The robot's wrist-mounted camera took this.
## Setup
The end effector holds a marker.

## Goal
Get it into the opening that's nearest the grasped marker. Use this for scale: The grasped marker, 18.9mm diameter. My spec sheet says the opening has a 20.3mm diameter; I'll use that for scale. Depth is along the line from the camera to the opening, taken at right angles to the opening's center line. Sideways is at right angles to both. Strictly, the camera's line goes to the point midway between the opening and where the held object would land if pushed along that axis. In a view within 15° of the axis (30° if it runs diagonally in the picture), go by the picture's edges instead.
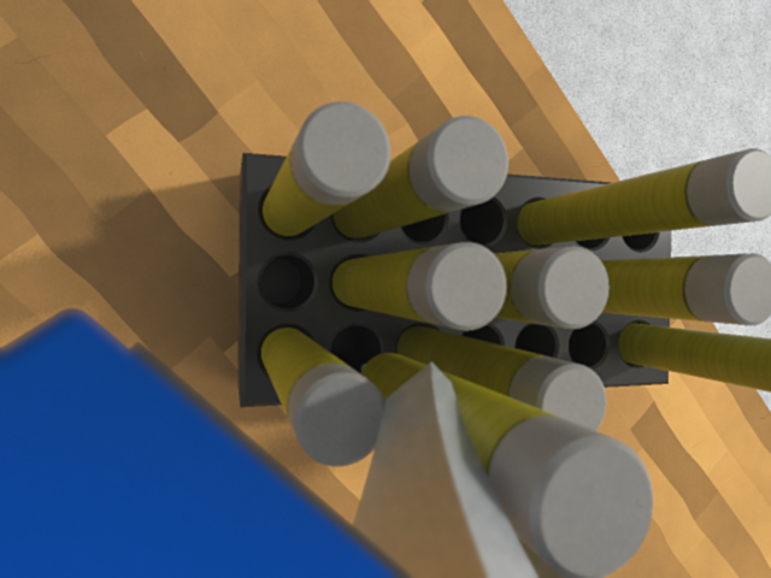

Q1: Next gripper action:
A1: Swing the marker's tail end 2° away from the camera, pivoting on its leading end. Move the marker 0.39 cm up in the image and 0.38 cm towards the camera. Then guide it straight in.
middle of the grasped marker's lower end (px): (363, 367)
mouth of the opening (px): (356, 351)
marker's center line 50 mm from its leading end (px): (401, 390)
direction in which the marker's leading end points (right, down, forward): [-0.26, 0.01, 0.97]
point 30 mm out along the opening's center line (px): (378, 363)
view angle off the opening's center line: 16°
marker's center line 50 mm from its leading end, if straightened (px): (406, 394)
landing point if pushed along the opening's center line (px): (359, 364)
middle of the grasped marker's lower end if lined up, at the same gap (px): (360, 353)
